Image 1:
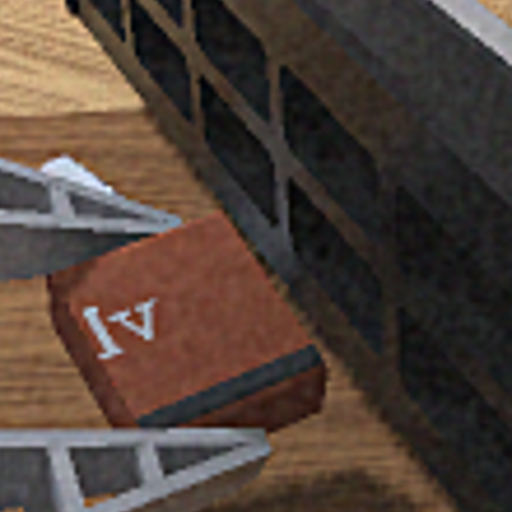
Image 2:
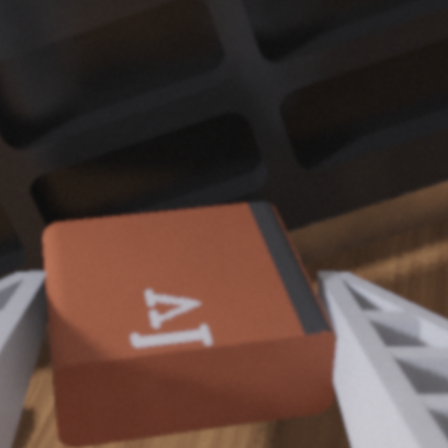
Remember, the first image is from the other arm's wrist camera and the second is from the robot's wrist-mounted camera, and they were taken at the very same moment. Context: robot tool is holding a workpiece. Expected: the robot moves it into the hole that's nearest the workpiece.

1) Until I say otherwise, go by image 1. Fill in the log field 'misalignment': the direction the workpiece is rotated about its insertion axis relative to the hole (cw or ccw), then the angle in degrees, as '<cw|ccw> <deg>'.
cw 19
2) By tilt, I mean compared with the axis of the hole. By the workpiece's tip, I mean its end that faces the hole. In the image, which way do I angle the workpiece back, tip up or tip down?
Tip down
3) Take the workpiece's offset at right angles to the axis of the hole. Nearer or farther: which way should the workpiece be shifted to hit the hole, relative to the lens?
Nearer
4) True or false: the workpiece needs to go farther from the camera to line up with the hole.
False
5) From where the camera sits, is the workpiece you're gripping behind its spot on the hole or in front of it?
Behind
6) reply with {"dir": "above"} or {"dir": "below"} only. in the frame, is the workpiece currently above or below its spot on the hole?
{"dir": "below"}
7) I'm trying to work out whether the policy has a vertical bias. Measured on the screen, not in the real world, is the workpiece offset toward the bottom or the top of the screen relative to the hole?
Bottom
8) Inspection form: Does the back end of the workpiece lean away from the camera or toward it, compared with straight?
The back end leans 3° toward the camera.
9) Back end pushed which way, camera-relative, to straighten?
Away from the camera.
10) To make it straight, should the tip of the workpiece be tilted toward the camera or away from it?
The tip should be tilted 3° toward the camera.
